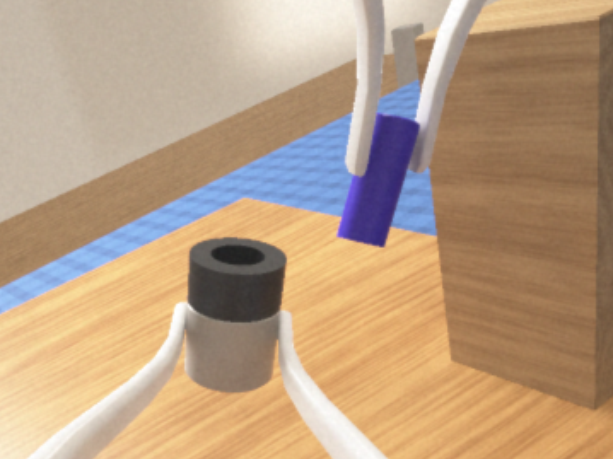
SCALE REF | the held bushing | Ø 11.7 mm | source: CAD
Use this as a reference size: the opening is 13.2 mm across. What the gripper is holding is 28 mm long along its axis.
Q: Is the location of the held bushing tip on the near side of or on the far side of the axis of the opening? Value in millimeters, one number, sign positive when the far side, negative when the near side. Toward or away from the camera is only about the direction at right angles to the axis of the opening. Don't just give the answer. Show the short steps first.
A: Tip at [360, 241], opening at [238, 254]
Gap along the axis ≈ 4.4 mm
Pushed straight in, it lands at [357, 259]
Its miss has a component of 8.3 px to the far side
Scale that way ≈ 1.52 px/mm
Offset = 8.3 / 1.52 = 5.5 mm
Final answer: 5.5
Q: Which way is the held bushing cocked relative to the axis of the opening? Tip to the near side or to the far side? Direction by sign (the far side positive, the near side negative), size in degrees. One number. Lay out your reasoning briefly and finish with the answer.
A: If it were straight, the held bushing would be seen about 71° from end-on
It's seen about 88° from end-on
Its rear end leans 88 - 71 = 17° to the far side, so its tip points to the near side
Final answer: -17
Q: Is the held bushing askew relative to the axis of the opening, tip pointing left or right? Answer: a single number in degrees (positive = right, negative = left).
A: -7
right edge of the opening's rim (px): [265, 257]
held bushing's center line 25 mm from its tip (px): [391, 132]
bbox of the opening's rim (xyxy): [210, 244, 265, 265]
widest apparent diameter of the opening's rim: 55 px
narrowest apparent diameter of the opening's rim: 20 px
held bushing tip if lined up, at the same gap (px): [239, 237]
